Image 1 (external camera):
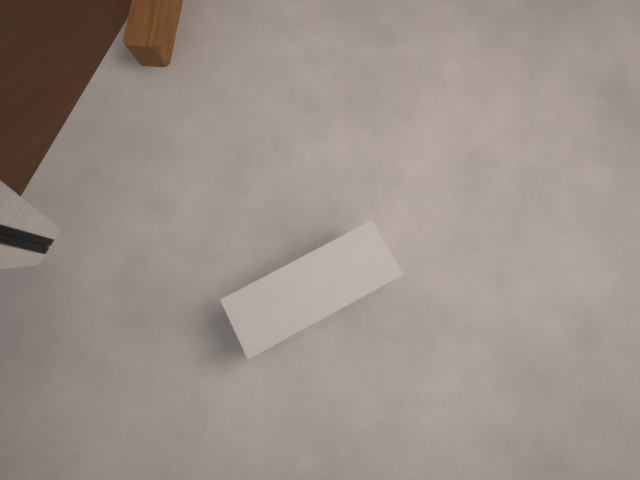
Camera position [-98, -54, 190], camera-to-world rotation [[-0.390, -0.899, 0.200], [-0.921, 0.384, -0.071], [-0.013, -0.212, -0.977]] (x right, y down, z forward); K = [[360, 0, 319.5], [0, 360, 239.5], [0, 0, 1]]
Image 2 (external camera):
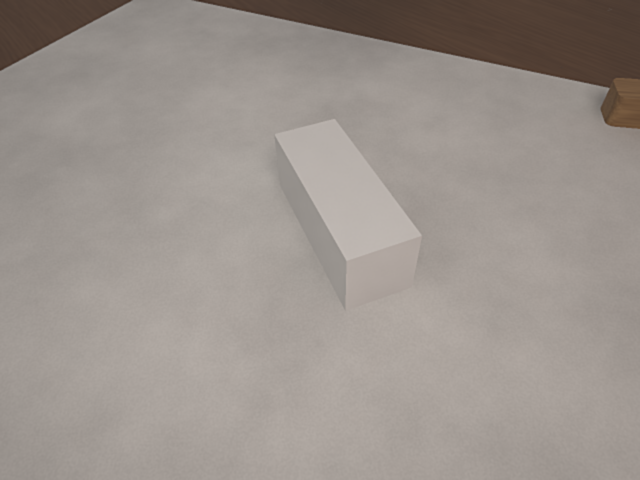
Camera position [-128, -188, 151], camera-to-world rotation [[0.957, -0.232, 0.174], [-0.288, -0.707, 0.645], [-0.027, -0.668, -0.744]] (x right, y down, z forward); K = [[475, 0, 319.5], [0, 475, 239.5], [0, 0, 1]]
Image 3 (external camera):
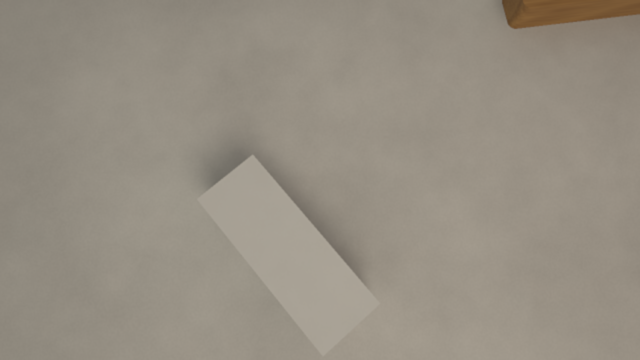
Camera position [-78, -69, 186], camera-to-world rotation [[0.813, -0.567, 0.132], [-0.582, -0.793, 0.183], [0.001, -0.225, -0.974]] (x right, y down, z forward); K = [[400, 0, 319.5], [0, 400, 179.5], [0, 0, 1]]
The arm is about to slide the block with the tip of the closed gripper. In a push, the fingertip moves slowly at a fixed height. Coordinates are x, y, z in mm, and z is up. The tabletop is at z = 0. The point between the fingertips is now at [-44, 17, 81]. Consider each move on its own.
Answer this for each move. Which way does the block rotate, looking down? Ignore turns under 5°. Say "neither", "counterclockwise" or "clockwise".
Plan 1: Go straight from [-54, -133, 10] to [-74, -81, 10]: neither
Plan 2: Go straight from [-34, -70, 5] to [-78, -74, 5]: clockwise
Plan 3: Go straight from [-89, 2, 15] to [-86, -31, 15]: neither
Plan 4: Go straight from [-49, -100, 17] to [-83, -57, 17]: clockwise
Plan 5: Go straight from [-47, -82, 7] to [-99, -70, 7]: clockwise
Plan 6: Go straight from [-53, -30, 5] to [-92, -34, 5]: counterclockwise
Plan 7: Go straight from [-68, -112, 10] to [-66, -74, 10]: counterclockwise
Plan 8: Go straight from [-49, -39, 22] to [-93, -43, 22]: counterclockwise
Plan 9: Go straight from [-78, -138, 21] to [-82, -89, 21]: neither
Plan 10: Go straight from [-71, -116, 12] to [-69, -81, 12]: counterclockwise
